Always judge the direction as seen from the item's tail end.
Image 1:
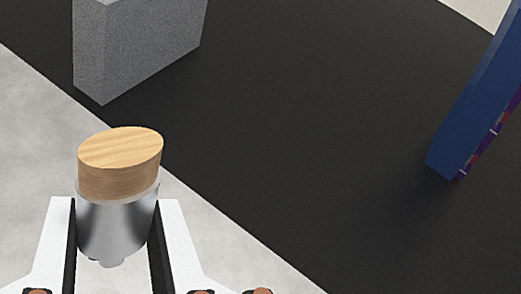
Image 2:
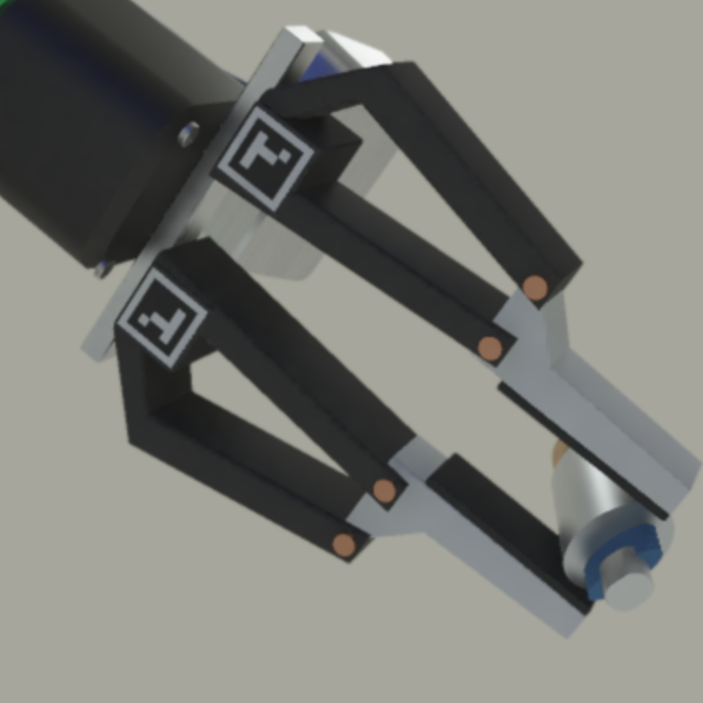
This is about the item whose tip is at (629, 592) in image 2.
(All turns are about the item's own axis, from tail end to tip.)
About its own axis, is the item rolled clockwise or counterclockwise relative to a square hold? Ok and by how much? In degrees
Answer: 18 degrees counterclockwise
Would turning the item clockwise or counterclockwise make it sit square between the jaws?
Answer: Clockwise
